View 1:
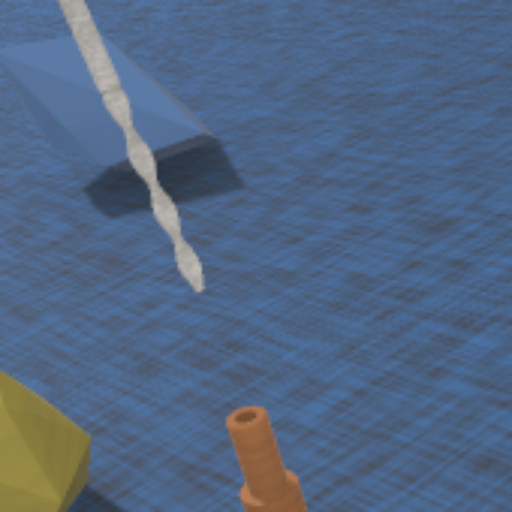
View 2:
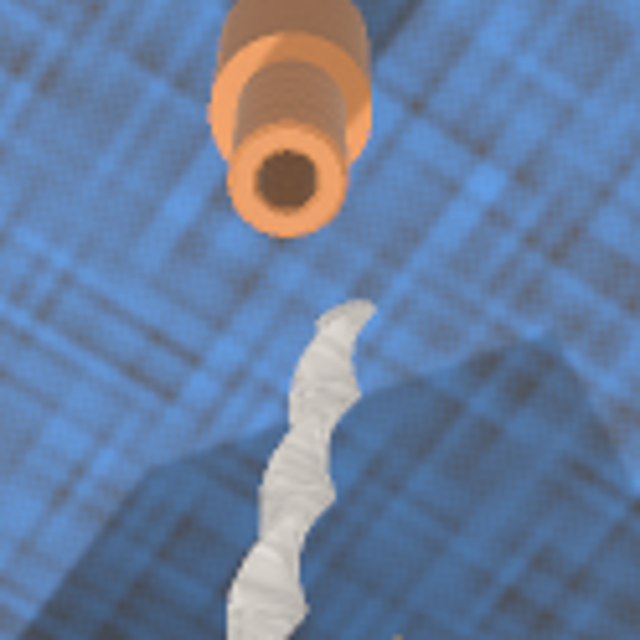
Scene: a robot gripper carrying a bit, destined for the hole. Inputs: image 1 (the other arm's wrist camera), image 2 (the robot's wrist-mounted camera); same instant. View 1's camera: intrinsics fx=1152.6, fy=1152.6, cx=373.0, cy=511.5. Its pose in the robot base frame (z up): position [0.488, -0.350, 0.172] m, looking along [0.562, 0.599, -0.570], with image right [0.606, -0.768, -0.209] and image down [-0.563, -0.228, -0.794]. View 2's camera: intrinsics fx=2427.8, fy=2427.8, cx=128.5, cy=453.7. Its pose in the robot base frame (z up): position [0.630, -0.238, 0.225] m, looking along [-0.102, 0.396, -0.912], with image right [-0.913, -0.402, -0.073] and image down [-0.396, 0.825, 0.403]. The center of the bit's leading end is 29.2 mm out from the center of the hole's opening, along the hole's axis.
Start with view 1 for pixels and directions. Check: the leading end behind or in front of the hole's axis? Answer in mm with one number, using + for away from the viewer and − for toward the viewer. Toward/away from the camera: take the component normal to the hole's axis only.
-3.7

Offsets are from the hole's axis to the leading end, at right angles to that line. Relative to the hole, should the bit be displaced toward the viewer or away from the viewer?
Away from the viewer

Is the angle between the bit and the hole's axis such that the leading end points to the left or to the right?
Right

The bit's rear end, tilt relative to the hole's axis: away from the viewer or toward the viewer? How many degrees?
13 degrees away
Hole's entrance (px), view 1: (246,416)
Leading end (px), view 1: (200,289)
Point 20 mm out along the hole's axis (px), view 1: (216,325)
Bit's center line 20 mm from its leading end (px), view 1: (152,182)
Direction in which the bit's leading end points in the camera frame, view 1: [0.36, 0.85, 0.38]
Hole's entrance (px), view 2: (287,181)
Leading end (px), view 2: (345,317)
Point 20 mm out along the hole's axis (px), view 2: (283,278)
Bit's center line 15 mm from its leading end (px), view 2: (305,464)
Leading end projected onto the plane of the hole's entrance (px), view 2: (341,168)
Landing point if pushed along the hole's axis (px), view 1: (244,426)
